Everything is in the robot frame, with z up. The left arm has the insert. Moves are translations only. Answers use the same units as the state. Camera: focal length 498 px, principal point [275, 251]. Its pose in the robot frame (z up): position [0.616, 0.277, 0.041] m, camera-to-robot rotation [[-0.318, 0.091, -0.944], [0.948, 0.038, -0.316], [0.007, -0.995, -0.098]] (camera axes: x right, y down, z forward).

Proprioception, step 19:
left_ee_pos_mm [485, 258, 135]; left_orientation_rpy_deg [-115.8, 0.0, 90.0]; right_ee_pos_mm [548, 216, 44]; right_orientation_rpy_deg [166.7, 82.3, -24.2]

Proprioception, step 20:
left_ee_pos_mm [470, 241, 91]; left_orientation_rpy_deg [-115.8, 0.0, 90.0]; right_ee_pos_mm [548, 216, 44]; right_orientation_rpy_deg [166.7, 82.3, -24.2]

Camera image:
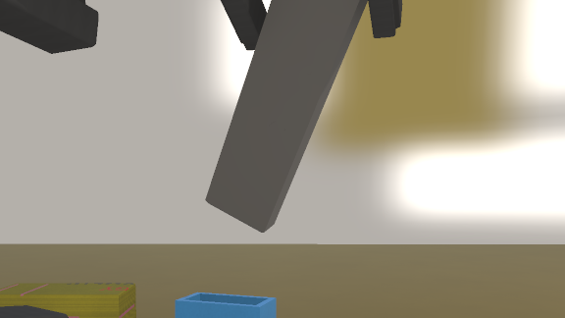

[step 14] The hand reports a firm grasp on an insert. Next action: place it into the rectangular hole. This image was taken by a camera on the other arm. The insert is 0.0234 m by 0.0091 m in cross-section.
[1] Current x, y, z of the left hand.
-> [470, 241, 91]
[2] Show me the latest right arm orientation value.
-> [166.7, 82.3, -24.2]
